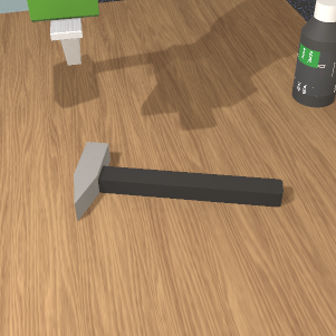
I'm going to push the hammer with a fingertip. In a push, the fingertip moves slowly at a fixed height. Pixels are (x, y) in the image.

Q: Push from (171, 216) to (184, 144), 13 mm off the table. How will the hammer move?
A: It slides, and turns counterclockwise by about 45° (seen from above).

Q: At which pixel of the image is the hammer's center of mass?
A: (101, 175)
